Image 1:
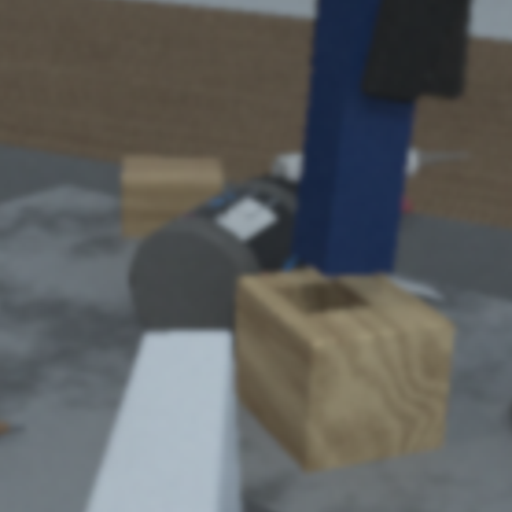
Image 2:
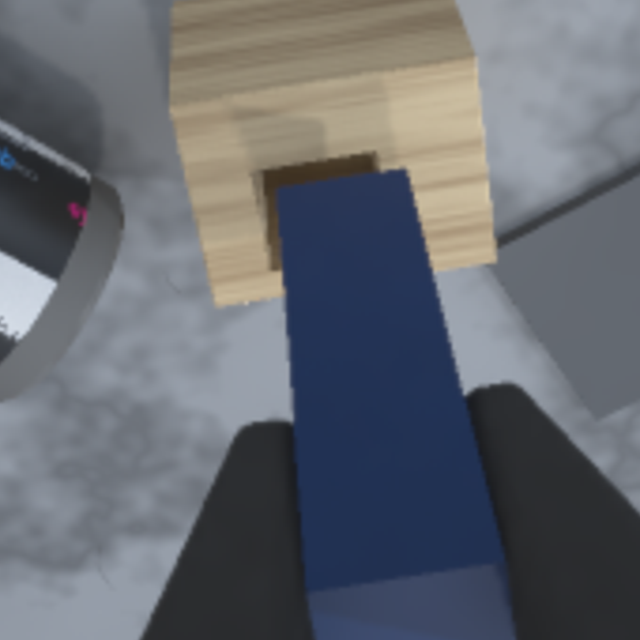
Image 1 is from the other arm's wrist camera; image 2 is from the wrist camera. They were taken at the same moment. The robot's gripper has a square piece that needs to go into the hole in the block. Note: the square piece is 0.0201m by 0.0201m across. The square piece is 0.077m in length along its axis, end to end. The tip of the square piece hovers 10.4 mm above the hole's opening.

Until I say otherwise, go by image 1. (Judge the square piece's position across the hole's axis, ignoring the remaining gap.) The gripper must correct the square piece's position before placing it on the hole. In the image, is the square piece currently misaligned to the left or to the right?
To the right

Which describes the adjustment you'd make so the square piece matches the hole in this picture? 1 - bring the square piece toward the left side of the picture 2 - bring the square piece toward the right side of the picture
1

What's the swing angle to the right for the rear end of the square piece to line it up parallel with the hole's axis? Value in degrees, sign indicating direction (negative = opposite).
-3

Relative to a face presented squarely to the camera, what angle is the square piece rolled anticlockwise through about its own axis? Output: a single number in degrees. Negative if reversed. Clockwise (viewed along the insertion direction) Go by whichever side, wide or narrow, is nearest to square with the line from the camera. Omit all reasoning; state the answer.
29

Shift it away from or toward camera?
Away
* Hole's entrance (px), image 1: (322, 296)
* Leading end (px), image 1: (341, 263)
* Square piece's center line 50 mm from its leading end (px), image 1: (364, 75)
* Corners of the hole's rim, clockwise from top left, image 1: (271, 287), (339, 279), (374, 305), (304, 315)
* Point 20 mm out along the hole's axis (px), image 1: (326, 225)
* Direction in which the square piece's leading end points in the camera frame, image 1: [-0.10, 0.95, 0.29]
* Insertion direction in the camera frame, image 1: [-0.04, 0.95, 0.32]
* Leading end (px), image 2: (350, 232)
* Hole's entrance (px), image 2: (322, 212)
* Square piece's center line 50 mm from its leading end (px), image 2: (387, 462)
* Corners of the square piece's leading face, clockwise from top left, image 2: (275, 188), (406, 167), (421, 276), (295, 296)
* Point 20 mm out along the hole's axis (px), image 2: (333, 292)
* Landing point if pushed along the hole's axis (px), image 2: (343, 193)
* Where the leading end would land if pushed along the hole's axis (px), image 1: (339, 300)

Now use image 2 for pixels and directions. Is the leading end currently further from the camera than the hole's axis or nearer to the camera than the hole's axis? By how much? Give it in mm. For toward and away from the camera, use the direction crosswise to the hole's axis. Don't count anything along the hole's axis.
Nearer, 3.1 mm

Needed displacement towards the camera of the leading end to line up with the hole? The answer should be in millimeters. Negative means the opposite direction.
-3.1

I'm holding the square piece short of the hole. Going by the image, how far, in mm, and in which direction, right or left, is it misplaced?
3.9 mm, right

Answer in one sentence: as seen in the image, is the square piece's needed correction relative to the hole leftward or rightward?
Its needed correction is leftward.

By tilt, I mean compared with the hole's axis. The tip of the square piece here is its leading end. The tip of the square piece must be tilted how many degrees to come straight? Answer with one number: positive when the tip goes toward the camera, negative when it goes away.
+4°

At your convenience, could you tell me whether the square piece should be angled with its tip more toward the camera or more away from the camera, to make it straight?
Toward
